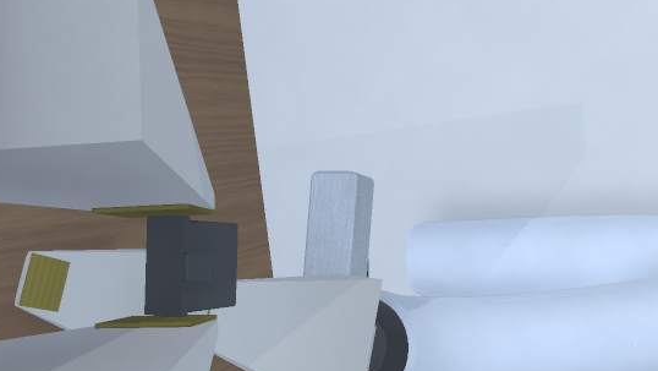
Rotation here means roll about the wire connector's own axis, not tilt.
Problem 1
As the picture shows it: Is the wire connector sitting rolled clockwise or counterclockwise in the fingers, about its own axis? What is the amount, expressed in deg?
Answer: 4° clockwise

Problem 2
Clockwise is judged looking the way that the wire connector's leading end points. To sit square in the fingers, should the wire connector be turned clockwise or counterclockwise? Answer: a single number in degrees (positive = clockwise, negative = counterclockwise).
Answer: -4

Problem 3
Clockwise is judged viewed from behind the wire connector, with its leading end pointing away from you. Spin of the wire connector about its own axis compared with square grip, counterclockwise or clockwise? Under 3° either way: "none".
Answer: Clockwise
